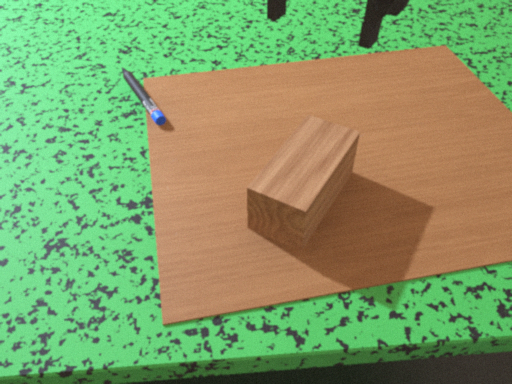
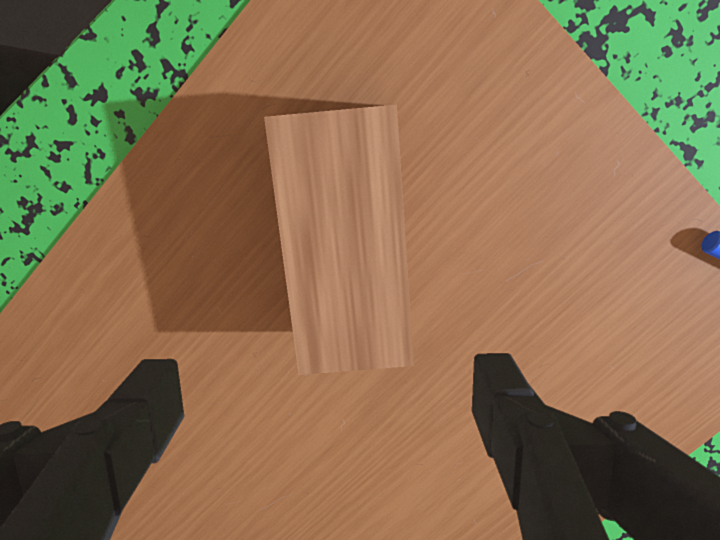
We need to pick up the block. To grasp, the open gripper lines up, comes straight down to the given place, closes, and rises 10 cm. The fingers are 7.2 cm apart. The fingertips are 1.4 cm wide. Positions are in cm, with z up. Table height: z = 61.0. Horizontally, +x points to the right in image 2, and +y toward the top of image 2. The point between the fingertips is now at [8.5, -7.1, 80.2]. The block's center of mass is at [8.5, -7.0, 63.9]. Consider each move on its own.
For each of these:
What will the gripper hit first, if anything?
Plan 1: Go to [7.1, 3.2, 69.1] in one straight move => Nothing
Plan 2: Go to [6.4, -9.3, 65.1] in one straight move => The block
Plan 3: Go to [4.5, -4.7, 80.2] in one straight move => Nothing
